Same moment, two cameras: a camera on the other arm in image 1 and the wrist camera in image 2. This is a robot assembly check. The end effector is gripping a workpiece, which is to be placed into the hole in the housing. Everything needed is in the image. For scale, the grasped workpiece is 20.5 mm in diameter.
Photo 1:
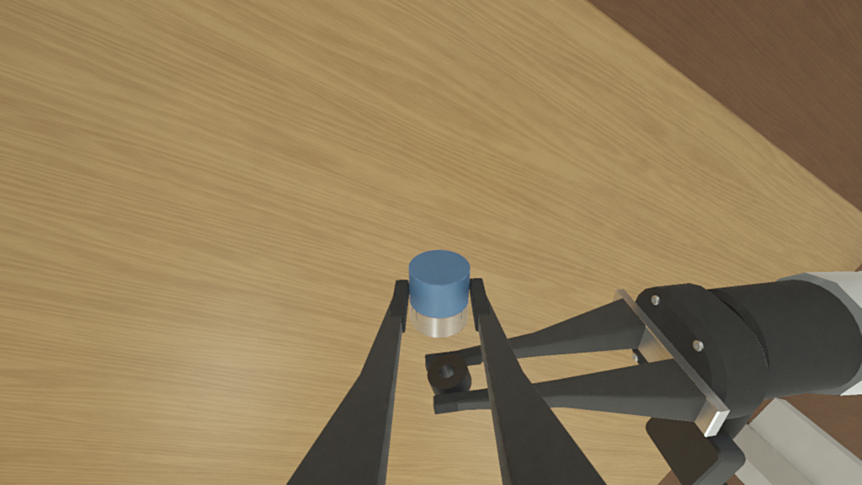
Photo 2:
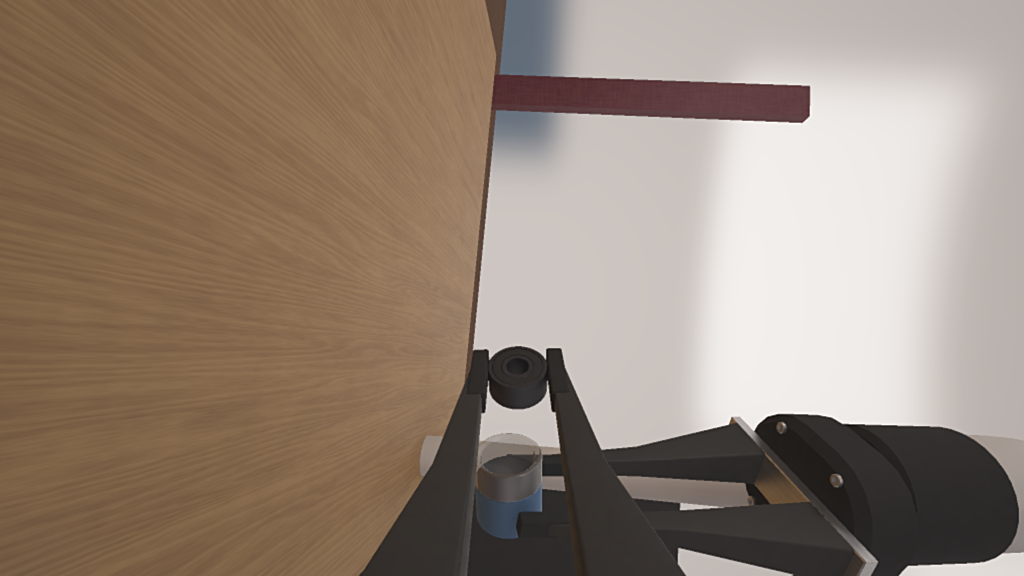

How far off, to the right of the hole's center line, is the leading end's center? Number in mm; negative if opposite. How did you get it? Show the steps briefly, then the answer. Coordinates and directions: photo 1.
Leading end at (447, 371), hole at (438, 317)
Gap along the axis ≈ 31.3 mm
Pushed straight in, it lands at (448, 323)
Its miss has a component of 9.7 px to the right
Scale that way ≈ 2.21 px/mm
Offset = 9.7 / 2.21 = 4.4 mm
Final answer: 4.4
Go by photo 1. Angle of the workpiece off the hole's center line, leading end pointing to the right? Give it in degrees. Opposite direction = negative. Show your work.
Leading end at (447, 371)
10 mm back along its center line: (452, 383)
If it were straight, that would be at (446, 384)
The difference has a component of 5.4 px to the right
At about 2.0 px/mm, that's 5.4 / 2.0 = 2.7 mm
Its tail end leans asin(2.7 / 10) = 16° that way, so its leading end points to the left
Final answer: -16
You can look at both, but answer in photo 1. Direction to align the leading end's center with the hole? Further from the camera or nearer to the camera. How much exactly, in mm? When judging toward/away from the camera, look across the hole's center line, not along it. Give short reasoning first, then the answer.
Photo 1: leading end at (447, 371), hole at (438, 317)
Photo 2: leading end at (518, 386), hole at (507, 453)
Let g be the gap along the axis, d the offset away from photo 1's camera, and s the offset to the right in photo 1
s ≈ 4.4 mm
In photo 1 it looks 25.7 mm out along the axis: 0.74 g - 0.67 d + 0.01 s = 25.7
In photo 2 it looks 4.2 mm across the axis (right is positive): -0.99 d + 0.17 s = 4.2
Solving: g = 31.5 mm, d = -3.5 mm
Final answer: Further, 3.5 mm
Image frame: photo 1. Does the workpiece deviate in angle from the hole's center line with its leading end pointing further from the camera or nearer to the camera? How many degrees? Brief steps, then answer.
Leading end at (447, 371)
10 mm back along its center line: (452, 383)
If it were straight, that would be at (446, 384)
The difference has a component of 0.9 px further from the camera
At about 1.61 px/mm, that's 0.9 / 1.61 = 0.6 mm
Its tail end leans asin(0.6 / 10) = 3° that way, so its leading end points nearer to the camera
Final answer: Nearer, 3°
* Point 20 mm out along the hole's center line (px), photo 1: (438, 349)
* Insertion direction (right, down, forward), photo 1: [0.00, -0.85, -0.53]
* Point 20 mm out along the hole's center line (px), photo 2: (506, 408)
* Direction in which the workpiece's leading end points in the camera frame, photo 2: [0.01, 0.80, 0.60]
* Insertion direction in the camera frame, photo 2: [0.02, 0.94, 0.35]
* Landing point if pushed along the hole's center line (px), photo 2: (519, 459)
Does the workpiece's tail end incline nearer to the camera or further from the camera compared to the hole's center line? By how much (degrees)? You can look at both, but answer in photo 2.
Nearer, 16°
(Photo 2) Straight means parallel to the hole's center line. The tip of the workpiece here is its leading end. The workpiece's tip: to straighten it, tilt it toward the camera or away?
Toward, by 16°.
